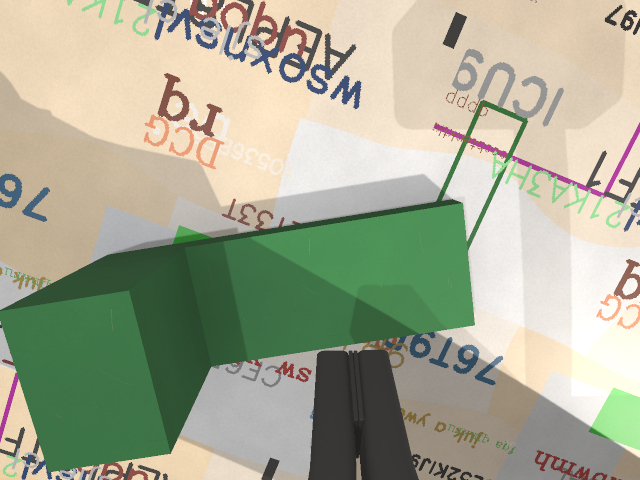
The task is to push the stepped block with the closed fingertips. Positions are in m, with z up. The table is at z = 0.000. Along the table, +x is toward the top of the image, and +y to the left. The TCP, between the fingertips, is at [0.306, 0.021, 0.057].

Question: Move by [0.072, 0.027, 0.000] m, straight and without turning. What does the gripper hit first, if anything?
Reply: Nothing

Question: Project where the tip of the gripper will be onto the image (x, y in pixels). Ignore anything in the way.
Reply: [248, 112]

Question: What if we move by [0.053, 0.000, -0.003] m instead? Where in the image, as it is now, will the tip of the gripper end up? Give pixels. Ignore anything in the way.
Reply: [353, 184]

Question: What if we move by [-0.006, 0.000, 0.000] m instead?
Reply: [351, 391]

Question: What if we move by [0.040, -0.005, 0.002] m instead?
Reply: [373, 235]

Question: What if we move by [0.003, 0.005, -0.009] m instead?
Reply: [333, 347]
